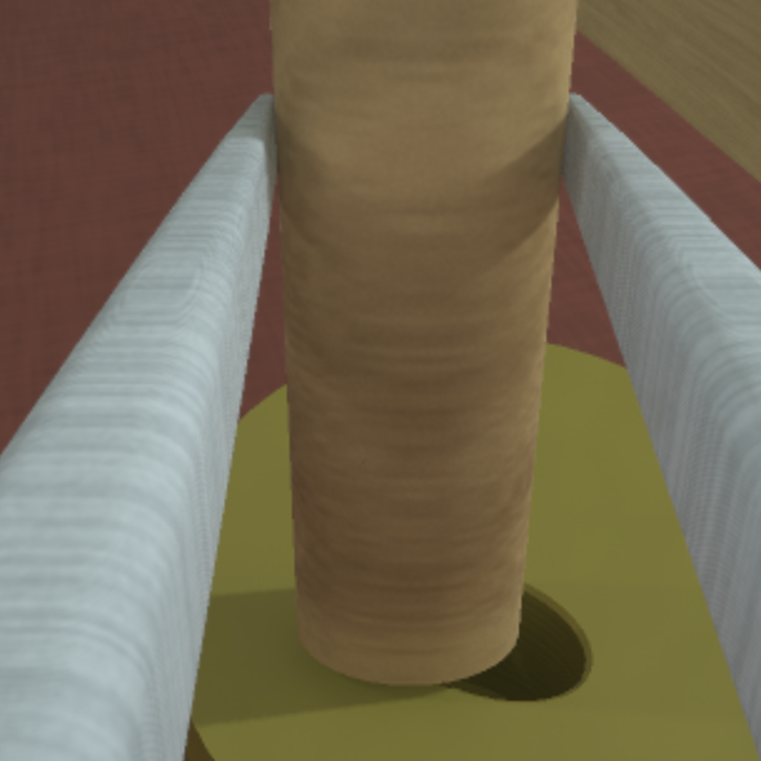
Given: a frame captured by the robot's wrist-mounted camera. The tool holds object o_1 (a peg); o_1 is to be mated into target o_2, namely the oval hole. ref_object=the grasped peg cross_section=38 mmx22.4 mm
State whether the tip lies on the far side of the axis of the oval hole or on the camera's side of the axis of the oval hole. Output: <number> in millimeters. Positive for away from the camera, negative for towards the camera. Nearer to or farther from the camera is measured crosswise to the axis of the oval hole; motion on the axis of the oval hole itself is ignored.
-2.4
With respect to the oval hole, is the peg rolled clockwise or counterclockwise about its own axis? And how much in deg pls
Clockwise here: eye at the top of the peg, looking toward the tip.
counterclockwise, 22°
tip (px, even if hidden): [407, 631]
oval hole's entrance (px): [476, 627]
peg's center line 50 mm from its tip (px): [413, 401]
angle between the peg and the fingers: 90°
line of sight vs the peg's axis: 39°
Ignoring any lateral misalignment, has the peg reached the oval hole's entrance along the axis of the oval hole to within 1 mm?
yes
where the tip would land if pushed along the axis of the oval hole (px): [407, 634]
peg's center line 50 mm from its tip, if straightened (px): [410, 420]
